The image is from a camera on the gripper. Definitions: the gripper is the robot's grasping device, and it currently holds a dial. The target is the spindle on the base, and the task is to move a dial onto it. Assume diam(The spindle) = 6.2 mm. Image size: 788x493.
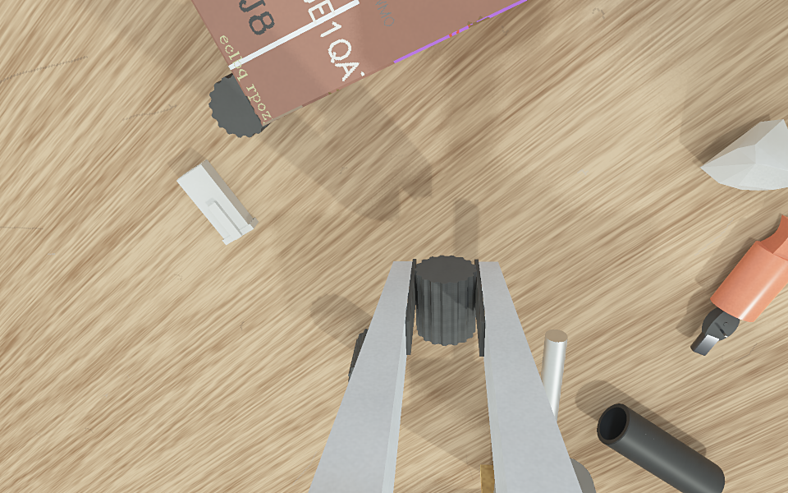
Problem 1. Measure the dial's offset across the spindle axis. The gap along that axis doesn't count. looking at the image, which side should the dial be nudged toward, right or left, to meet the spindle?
right
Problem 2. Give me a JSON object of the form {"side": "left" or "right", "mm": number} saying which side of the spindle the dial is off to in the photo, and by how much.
{"side": "left", "mm": 30.8}
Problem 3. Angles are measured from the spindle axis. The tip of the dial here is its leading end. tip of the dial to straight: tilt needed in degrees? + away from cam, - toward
+2°
